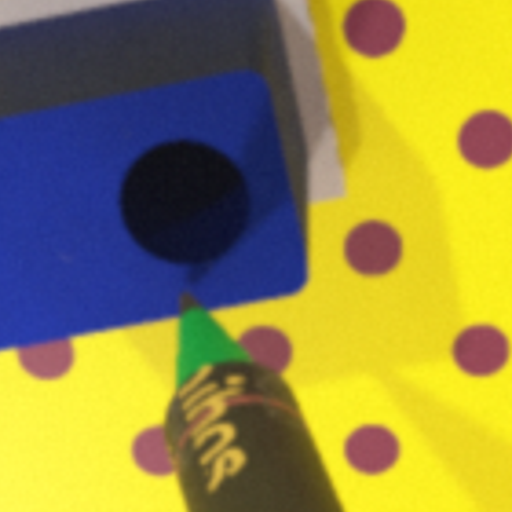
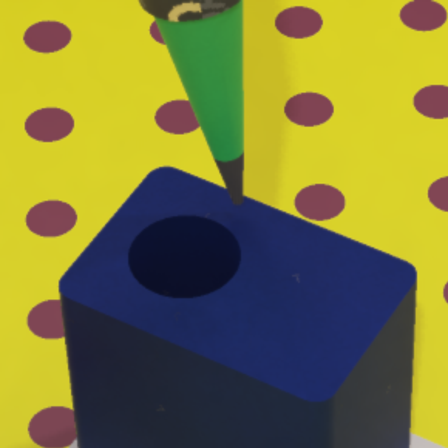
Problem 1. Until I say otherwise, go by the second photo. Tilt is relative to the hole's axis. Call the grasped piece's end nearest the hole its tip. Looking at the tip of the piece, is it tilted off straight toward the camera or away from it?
Toward
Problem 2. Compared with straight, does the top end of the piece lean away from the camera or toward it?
away
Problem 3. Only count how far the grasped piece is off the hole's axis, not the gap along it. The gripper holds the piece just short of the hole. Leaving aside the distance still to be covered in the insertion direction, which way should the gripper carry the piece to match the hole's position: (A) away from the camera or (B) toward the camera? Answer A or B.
B
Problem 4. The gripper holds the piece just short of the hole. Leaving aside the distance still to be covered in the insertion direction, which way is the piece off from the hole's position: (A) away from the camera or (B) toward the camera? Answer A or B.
A
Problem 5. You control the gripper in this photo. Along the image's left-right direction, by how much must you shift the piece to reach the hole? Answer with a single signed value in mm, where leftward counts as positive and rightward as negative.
+8.8 mm
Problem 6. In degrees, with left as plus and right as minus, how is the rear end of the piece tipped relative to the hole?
+7°
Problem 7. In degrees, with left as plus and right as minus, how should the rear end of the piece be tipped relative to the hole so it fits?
-7°
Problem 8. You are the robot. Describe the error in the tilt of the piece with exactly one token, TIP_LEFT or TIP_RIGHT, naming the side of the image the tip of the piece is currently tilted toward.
TIP_RIGHT
